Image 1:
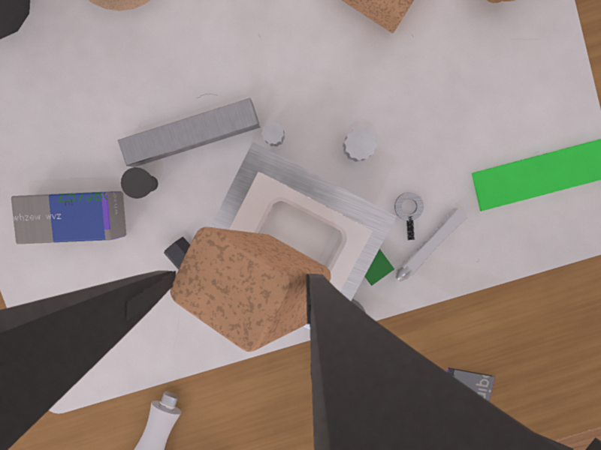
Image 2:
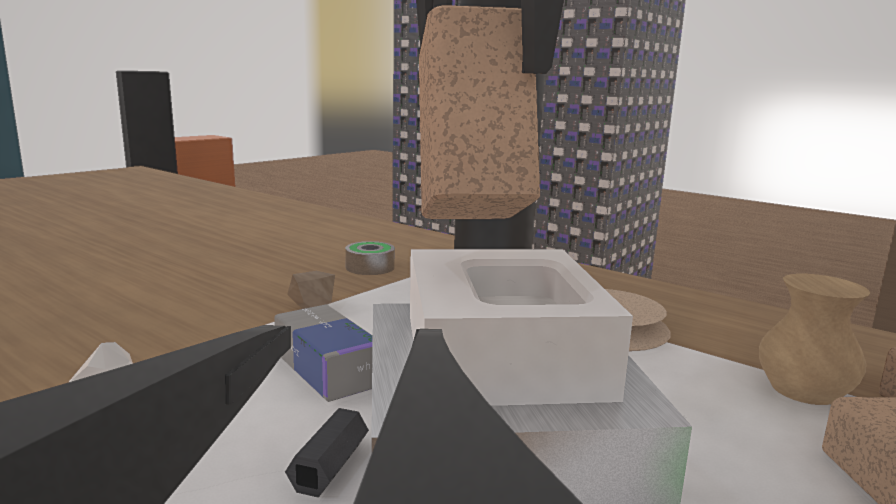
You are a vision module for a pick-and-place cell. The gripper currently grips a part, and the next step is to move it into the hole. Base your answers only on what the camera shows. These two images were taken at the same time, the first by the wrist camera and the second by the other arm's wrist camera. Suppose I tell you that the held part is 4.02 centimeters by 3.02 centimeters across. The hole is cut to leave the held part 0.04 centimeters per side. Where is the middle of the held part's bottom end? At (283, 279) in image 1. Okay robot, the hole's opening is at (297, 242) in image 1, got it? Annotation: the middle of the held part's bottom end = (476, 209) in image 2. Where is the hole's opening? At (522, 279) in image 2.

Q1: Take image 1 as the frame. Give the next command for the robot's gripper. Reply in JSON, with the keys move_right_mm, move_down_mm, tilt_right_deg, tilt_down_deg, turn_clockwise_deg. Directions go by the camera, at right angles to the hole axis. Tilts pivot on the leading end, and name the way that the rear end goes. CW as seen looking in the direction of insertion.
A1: {"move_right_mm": 6.2, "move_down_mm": -14.4, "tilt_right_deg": 19, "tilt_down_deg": 9, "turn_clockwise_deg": 1}
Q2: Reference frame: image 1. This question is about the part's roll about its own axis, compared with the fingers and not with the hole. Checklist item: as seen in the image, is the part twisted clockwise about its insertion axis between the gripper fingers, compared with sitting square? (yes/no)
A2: Yes
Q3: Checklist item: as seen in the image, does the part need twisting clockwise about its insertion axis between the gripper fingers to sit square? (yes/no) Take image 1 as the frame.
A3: No
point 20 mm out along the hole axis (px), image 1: (297, 247)
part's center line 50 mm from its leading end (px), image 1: (230, 286)
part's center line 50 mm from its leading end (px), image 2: (472, 47)
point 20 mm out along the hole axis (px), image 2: (526, 216)
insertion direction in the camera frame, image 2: [-0.03, 0.96, 0.27]
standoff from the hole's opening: 22 mm
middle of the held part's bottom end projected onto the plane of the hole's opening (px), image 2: (473, 280)
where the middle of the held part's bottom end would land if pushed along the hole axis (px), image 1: (285, 269)
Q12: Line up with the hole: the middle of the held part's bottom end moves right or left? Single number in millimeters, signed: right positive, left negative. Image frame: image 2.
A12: 15
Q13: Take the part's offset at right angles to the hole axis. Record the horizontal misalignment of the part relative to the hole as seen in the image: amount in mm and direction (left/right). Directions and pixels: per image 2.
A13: 15 mm left
